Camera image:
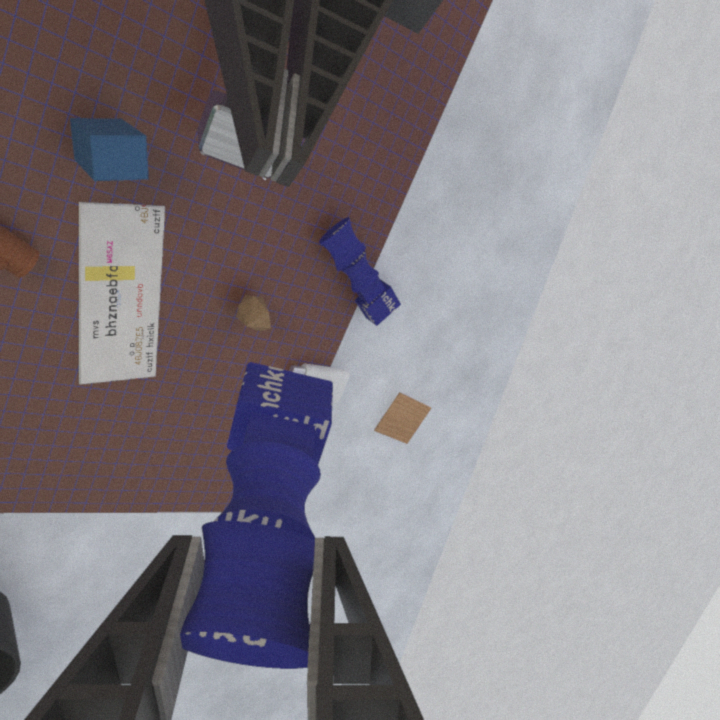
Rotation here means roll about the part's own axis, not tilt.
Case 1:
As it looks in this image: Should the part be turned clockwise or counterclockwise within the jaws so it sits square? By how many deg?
counterclockwise, 15°
